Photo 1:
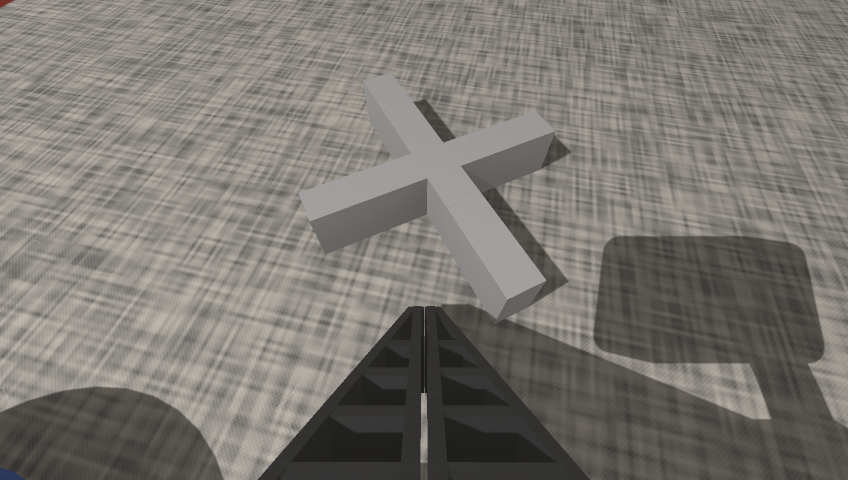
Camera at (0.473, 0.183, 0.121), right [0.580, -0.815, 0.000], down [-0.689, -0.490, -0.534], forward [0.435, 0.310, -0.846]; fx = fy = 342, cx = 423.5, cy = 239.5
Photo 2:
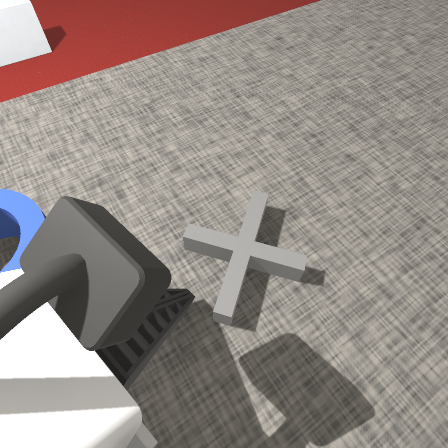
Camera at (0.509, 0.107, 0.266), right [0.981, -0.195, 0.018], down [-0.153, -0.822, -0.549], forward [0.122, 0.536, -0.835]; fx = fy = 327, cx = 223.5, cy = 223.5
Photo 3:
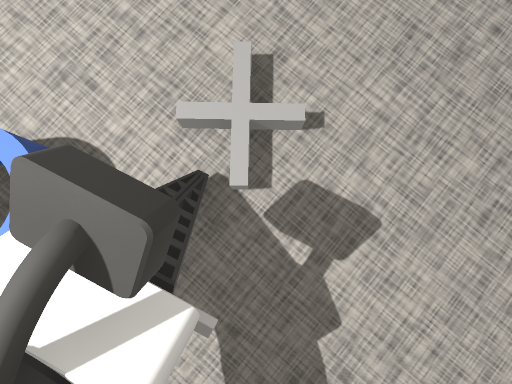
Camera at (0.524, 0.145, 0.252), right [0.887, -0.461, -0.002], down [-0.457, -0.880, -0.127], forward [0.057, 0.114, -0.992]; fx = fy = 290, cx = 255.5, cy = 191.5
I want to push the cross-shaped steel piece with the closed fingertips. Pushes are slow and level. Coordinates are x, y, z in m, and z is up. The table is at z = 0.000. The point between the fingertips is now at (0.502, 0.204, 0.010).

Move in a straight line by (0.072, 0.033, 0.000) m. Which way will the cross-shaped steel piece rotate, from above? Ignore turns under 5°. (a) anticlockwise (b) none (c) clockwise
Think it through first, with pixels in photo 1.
The push goes from (424, 329) to (456, 158).
In photo 1, it goes mostly up.
The center of mass is at (434, 179).
The push's line passes right of the center of mass.
Pushing up, right of the center of mass, turns it counterclockwise.
Answer: a
